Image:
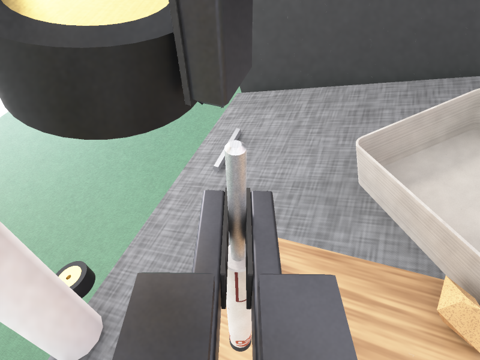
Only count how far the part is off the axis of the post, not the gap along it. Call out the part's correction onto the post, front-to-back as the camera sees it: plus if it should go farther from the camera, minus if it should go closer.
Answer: -14 mm
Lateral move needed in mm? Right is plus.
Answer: 26 mm
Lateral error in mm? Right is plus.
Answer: -26 mm
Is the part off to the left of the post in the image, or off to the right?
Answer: It's off to the left.
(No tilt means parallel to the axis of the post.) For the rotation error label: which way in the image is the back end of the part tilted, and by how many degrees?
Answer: Right, 6°
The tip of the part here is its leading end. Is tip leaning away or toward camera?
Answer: away
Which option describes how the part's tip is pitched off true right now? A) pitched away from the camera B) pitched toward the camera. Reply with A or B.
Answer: A
